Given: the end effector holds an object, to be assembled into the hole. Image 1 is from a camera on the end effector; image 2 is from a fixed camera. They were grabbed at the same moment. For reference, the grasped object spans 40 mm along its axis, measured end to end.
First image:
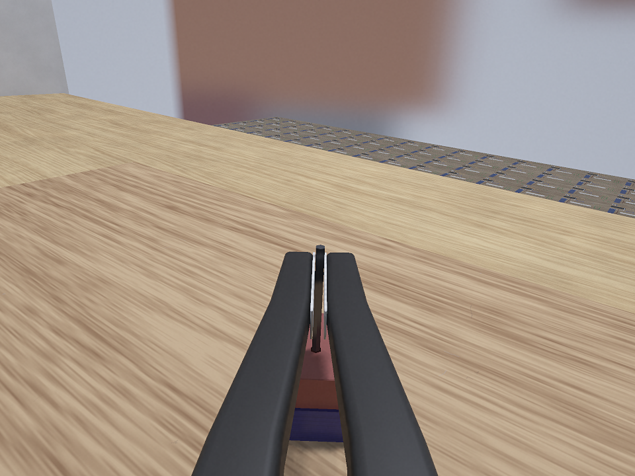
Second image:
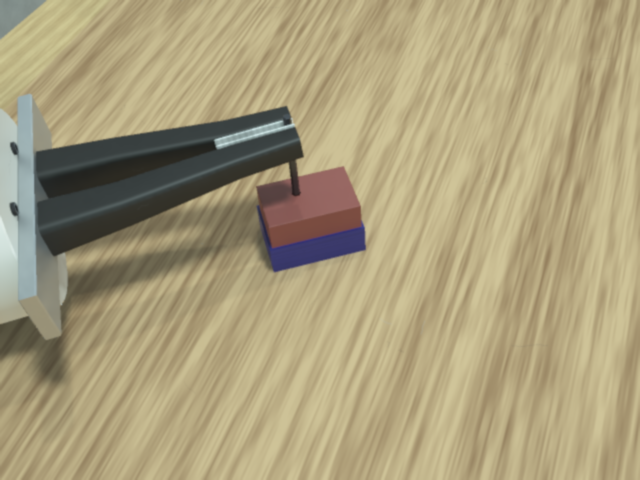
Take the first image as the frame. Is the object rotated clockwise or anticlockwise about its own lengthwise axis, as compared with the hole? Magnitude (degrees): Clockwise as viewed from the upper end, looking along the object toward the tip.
Hard to tell from this view: probably between 12° clockwise and 18° anticlockwise. I'd look again from closer, or from another side.
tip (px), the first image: (315, 349)
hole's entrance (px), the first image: (315, 349)
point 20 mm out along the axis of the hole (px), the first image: (317, 301)
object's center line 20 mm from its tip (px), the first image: (318, 300)
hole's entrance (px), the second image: (296, 193)
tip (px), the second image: (296, 192)
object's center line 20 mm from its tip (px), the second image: (291, 156)
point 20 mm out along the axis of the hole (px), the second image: (291, 156)
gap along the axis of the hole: 0.2 mm
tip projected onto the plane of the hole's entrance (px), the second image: (296, 193)
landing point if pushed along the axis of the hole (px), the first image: (315, 349)
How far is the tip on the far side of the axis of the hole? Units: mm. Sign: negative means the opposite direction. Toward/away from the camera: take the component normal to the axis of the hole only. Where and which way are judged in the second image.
0.0
